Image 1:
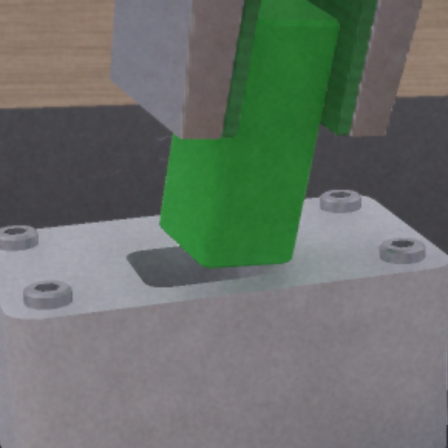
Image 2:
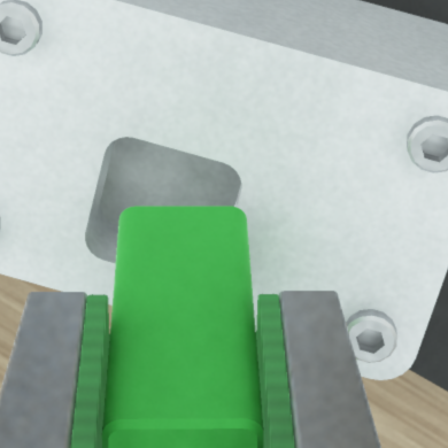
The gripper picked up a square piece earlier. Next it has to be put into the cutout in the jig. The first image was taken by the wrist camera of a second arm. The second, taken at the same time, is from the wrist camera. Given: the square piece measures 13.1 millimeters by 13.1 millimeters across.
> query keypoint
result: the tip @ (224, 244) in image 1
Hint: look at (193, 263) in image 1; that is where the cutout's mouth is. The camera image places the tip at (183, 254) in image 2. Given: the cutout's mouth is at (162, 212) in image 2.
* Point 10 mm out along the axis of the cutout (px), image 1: (189, 184)
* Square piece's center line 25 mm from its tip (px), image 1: (260, 45)
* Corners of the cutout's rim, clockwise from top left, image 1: (121, 252), (235, 239), (269, 274), (149, 289)
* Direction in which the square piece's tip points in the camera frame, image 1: [-0.19, 0.85, 0.50]
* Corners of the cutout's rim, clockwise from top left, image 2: (109, 130), (247, 169), (212, 291), (80, 253)
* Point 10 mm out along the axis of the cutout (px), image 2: (146, 256)
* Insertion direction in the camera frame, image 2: [0.12, -0.30, 0.95]
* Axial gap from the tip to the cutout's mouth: 0.28 cm
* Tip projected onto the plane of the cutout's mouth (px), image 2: (186, 242)
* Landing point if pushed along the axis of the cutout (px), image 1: (225, 266)
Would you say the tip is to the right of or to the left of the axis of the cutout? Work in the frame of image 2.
Right
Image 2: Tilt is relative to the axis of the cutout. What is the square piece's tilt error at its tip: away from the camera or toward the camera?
The tip is off by 8° toward the camera.
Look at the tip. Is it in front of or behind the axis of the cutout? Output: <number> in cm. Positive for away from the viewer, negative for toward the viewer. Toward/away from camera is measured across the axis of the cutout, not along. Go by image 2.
0.25
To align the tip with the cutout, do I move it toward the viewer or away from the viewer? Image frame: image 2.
Toward
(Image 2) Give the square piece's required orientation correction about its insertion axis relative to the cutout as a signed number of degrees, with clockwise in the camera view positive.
13°
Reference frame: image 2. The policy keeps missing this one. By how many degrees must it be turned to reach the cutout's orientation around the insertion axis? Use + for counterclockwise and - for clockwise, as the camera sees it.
-13°
